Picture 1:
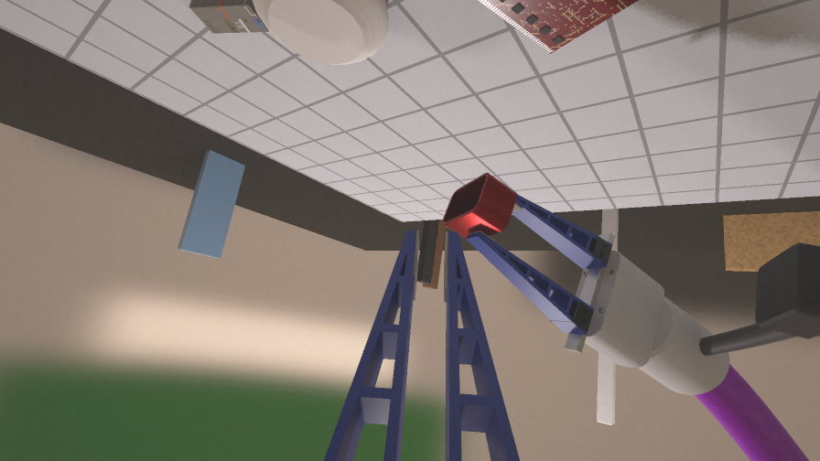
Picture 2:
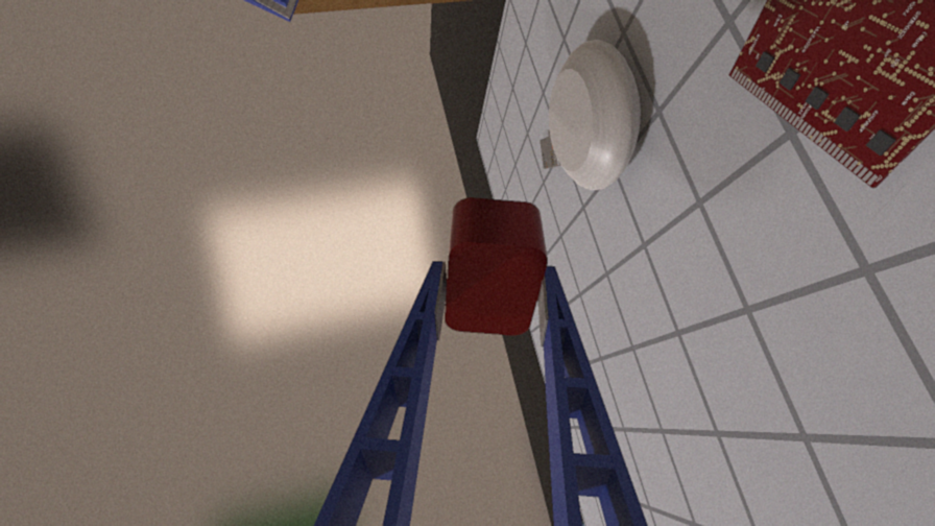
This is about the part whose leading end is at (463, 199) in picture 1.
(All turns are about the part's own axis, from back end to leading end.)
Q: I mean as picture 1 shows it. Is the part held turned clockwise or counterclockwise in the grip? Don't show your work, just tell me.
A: Counterclockwise
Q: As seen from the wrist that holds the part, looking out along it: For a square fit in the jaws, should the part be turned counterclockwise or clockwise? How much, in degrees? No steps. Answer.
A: Counterclockwise, 5°
